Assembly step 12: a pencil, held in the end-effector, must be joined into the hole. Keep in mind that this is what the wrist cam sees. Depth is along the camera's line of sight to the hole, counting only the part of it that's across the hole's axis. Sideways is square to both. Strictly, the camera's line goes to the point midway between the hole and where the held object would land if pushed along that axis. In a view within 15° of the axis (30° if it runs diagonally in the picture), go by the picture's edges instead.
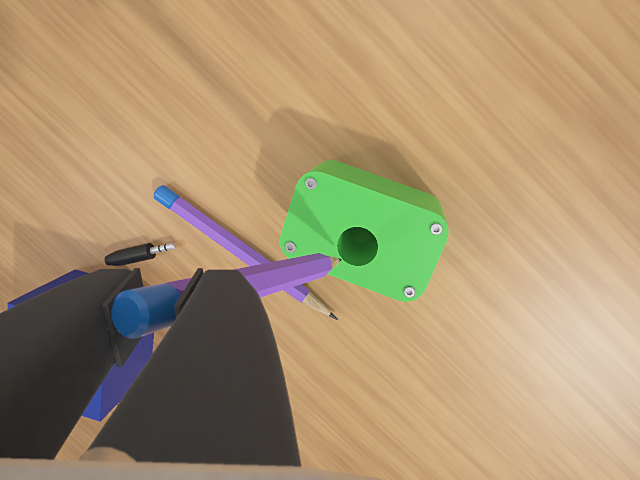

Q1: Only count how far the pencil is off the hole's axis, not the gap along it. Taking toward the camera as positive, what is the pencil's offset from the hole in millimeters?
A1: -5.4 mm
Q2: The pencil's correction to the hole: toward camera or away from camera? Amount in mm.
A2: Toward camera, 5.4 mm.
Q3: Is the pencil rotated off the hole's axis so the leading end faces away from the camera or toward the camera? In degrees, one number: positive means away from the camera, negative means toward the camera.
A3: 8
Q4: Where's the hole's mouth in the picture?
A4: [357, 246]
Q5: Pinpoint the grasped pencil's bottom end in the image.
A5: [340, 259]
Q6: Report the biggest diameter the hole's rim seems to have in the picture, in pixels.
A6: 41
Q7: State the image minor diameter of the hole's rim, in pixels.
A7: 39
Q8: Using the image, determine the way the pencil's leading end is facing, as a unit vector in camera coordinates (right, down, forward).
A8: [0.38, -0.05, 0.92]
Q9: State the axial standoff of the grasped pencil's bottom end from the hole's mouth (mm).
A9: 6.7
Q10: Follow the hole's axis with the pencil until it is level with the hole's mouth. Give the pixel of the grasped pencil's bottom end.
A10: [342, 254]
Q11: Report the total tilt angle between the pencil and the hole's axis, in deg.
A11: 17
